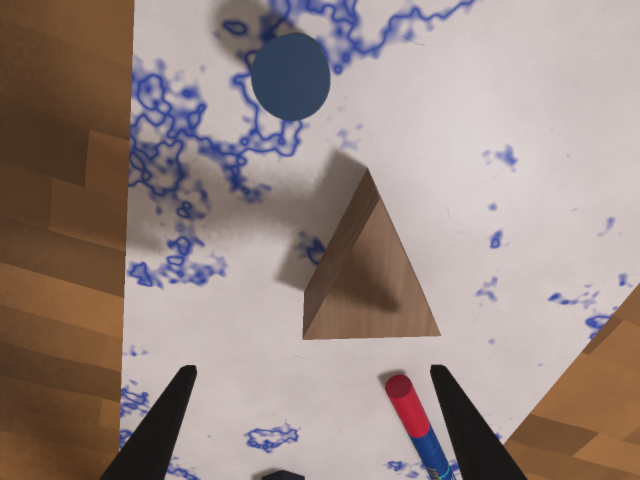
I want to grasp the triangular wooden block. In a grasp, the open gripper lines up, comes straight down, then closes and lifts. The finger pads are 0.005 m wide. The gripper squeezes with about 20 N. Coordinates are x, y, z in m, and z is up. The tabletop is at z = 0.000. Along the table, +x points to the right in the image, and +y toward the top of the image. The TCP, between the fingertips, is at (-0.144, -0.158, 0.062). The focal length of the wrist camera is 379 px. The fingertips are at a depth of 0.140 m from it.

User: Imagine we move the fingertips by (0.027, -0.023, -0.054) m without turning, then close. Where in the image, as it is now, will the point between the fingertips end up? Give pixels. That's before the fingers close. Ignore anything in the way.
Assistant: (367, 318)

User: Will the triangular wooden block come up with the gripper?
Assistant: No.

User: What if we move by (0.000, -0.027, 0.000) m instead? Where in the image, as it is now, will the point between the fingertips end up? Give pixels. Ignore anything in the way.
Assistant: (314, 416)

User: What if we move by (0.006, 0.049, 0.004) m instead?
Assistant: (332, 263)
